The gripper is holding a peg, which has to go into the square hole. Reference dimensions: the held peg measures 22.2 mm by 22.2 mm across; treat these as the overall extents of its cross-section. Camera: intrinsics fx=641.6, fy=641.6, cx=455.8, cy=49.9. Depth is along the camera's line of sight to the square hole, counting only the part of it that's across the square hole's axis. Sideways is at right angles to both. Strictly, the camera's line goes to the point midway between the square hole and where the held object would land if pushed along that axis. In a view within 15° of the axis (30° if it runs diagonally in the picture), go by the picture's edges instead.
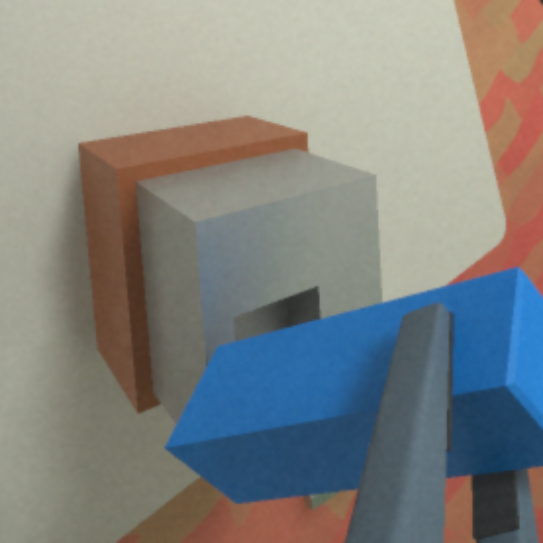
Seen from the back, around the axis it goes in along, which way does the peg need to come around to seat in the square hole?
Clockwise
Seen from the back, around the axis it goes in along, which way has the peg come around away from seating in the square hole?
Counterclockwise
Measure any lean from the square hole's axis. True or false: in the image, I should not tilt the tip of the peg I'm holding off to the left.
True
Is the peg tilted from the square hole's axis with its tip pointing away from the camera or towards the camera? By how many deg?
Away, 7°
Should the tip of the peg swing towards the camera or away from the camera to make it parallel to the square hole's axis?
Towards
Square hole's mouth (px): (280,344)
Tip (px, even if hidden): (223,422)
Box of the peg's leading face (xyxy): [166, 353, 271, 497]
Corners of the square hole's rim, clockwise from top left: (233,317), (318,285), (323,368), (239,407)
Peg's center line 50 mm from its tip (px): (408,386)
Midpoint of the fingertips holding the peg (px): (462,358)
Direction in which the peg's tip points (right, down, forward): [-0.84, 0.37, 0.40]
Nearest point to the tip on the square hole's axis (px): (301,361)
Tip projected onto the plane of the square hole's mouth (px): (205,400)
